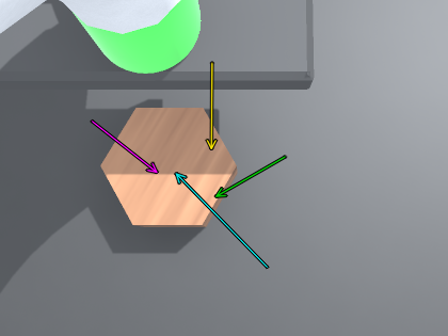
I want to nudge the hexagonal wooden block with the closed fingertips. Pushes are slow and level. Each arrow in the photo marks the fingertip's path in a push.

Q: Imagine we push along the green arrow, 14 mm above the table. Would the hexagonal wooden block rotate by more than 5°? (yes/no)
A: yes
